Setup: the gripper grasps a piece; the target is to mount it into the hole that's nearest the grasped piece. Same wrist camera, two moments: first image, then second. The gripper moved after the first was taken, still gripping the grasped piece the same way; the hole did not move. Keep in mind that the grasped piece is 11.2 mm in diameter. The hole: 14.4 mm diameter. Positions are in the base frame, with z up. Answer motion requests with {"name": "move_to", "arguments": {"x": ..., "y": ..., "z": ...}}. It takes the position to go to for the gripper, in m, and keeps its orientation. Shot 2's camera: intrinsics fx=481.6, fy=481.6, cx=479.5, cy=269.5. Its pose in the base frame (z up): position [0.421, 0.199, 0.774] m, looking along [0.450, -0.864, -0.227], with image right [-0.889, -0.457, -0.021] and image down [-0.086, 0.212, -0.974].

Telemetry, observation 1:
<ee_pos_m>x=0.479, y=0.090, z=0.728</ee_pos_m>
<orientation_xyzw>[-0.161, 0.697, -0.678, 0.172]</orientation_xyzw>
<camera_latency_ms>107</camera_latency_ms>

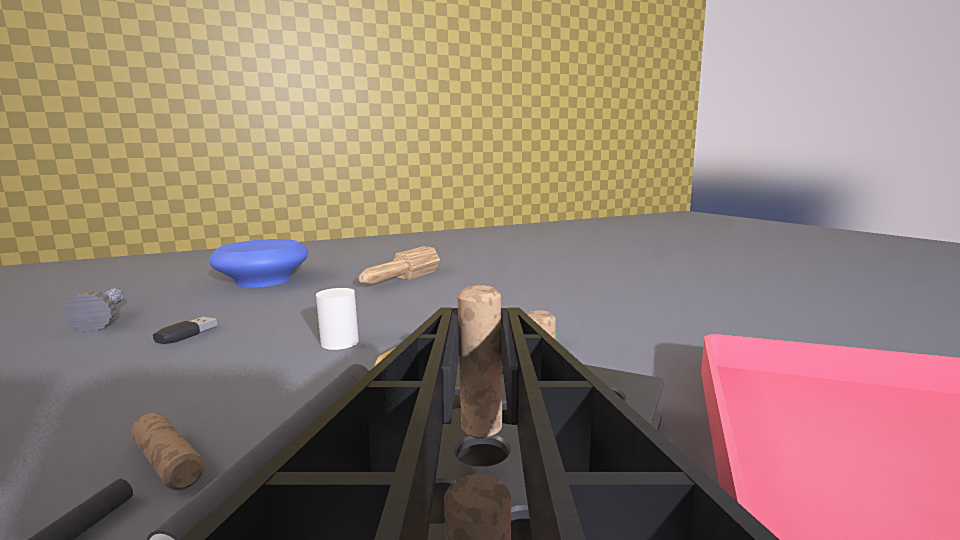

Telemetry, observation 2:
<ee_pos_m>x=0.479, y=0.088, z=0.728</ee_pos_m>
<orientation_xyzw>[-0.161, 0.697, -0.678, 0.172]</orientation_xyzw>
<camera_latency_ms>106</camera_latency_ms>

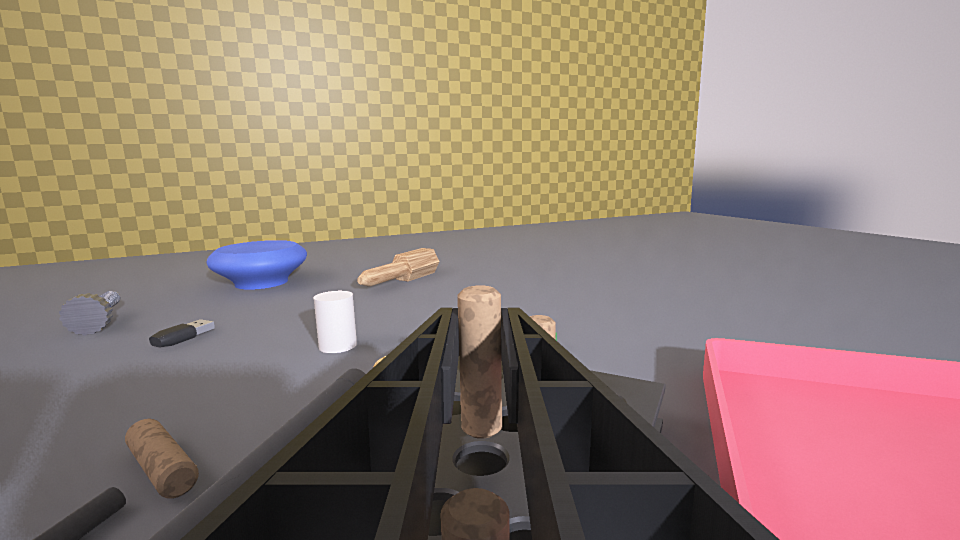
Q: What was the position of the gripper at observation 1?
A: x=0.479, y=0.090, z=0.728
